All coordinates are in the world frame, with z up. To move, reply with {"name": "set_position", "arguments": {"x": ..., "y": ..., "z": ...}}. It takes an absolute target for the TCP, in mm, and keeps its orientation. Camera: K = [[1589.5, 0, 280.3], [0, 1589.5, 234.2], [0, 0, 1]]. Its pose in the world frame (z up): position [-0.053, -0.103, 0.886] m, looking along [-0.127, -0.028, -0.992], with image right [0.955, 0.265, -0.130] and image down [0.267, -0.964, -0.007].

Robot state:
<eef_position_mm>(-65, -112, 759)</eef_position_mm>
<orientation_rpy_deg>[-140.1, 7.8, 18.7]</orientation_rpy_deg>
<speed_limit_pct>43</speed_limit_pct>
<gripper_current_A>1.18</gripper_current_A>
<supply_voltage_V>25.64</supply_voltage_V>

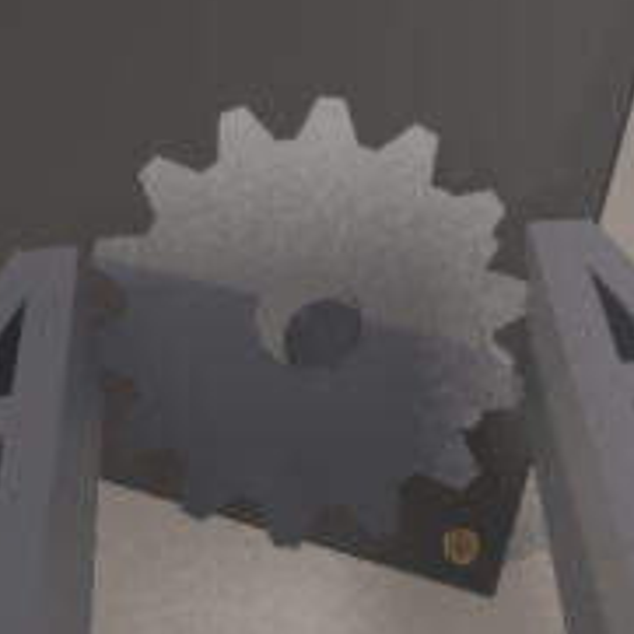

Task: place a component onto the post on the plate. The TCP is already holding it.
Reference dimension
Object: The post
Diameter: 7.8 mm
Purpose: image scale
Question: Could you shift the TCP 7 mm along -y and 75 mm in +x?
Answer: {"name": "set_position", "arguments": {"x": 10, "y": -119, "z": 759}}
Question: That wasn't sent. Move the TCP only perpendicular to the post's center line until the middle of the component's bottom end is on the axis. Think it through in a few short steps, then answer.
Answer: Now at (-65, -112, 759)
Move by (1, -2, 0)
x: -65 + 1 = -64
y: -112 - 2 = -114
z: 759 + 0 = 759
Answer: {"name": "set_position", "arguments": {"x": -64, "y": -114, "z": 759}}
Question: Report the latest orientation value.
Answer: [-140.1, 7.8, 18.7]
